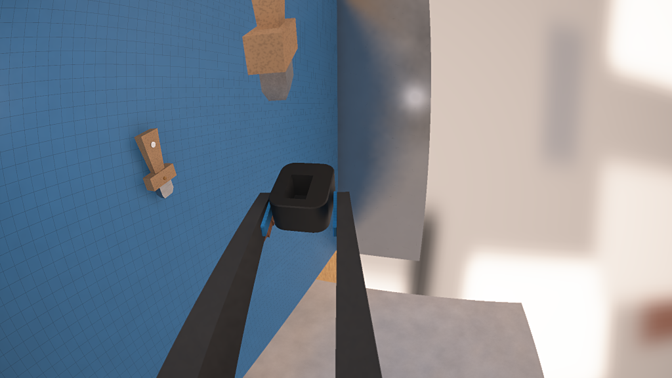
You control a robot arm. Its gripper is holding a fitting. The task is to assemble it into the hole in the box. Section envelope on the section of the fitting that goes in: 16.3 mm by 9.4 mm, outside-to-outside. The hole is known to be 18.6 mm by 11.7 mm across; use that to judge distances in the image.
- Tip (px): (280, 94)
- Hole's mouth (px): (298, 186)
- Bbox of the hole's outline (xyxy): [282, 174, 313, 199]
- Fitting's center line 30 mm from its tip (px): (271, 18)
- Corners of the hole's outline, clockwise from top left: (291, 174), (313, 175), (305, 199), (282, 197)
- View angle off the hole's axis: 52 degrees
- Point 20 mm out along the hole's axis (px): (293, 152)
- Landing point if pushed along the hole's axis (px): (295, 196)

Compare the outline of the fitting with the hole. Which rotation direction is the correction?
Clockwise

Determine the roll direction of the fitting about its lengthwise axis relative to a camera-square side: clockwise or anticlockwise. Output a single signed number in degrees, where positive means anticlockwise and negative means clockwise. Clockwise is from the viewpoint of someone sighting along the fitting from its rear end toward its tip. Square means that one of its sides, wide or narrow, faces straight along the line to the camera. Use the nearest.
-12

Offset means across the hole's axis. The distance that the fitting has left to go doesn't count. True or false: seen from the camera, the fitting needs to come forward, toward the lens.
False

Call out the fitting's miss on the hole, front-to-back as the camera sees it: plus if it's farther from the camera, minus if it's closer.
-7 mm
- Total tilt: 1 degree
